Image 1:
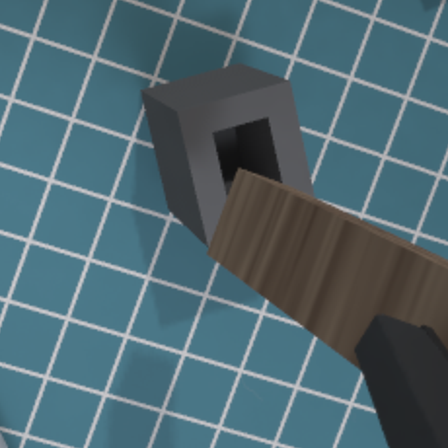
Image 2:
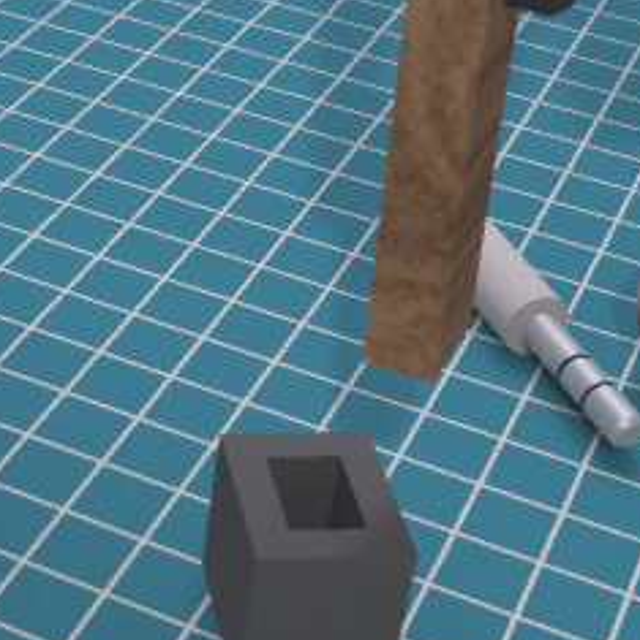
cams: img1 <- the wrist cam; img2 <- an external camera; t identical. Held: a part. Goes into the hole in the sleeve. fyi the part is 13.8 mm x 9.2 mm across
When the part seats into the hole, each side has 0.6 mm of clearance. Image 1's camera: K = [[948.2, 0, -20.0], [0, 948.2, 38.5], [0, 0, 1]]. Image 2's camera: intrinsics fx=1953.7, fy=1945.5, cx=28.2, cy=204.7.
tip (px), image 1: [249, 220]
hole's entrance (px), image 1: [249, 164]
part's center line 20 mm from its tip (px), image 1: [316, 260]
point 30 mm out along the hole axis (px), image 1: [328, 213]
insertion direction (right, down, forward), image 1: [-0.10, -0.11, 0.99]
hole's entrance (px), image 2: [315, 492]
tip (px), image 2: [416, 343]
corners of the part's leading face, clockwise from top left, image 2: [400, 304], [469, 325], [433, 383], [362, 361]
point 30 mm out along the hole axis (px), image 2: [347, 306]
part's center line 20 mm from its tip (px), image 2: [435, 211]
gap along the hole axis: 24.1 mm
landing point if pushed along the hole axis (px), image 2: [387, 490]
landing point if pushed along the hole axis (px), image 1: [196, 179]
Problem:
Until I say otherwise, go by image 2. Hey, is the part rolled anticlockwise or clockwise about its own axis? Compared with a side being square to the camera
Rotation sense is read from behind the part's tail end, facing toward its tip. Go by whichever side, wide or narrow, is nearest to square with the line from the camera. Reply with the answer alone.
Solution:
clockwise
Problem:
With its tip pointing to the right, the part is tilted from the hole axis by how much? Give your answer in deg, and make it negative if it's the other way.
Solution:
3
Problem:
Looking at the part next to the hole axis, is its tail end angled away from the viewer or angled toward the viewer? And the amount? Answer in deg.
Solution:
2° toward
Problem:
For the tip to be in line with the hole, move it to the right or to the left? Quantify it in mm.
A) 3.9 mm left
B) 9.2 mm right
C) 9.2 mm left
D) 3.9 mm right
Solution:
C
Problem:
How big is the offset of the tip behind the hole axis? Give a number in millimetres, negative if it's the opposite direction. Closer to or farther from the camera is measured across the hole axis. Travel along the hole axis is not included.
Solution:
3.4
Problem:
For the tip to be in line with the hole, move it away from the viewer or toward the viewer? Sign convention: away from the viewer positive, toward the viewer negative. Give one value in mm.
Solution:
-3.4
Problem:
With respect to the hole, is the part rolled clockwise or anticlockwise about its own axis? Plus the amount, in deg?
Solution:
35° clockwise
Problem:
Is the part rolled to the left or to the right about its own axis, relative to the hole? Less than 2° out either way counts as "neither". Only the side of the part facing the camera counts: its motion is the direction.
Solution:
left
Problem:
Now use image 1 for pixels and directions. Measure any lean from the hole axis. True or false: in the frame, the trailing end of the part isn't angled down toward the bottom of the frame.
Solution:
True
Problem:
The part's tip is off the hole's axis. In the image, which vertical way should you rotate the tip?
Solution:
Up
